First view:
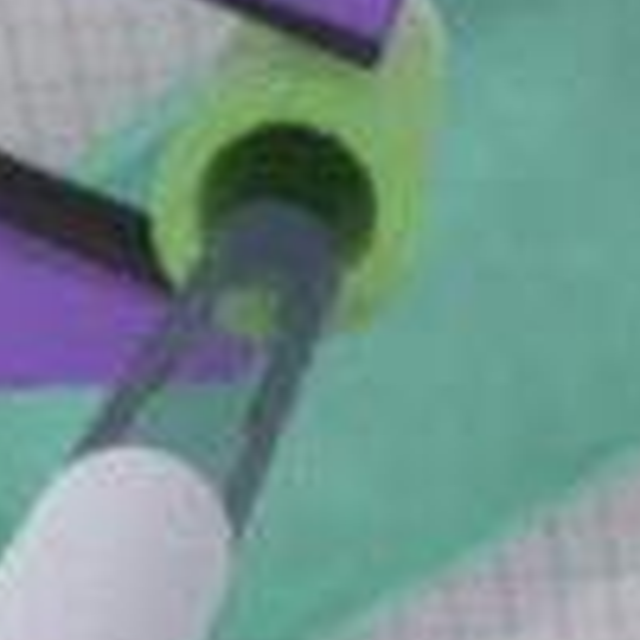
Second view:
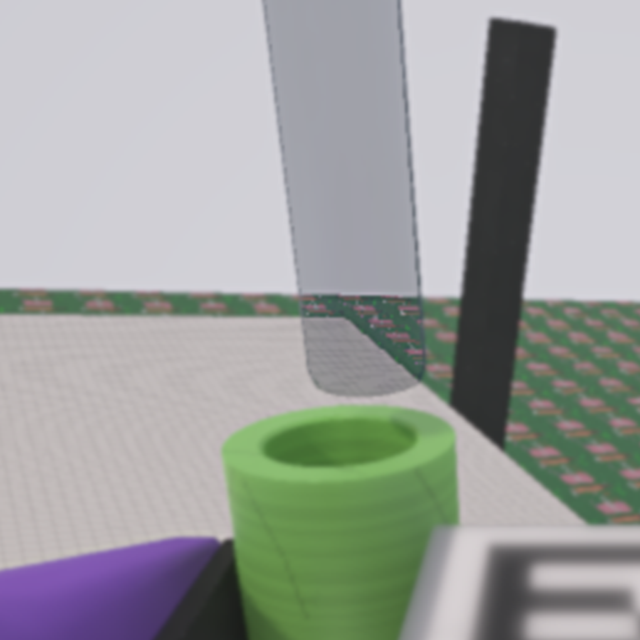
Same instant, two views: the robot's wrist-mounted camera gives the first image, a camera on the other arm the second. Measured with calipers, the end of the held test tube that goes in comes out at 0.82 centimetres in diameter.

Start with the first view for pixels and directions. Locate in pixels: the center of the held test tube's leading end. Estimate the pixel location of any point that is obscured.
[273, 267]

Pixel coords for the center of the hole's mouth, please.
[287, 213]

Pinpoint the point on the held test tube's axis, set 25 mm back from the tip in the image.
[216, 380]

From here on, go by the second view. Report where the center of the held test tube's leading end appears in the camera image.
[369, 379]

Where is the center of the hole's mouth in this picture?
[340, 439]

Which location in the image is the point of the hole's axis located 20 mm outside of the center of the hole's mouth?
[311, 144]

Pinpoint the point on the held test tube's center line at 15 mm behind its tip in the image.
[347, 156]

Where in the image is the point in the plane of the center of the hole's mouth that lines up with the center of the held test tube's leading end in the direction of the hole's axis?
[373, 437]

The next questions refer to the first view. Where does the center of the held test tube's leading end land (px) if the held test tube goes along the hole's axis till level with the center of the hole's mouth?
[279, 250]

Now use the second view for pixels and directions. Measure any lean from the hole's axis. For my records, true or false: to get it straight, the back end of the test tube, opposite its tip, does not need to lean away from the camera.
False
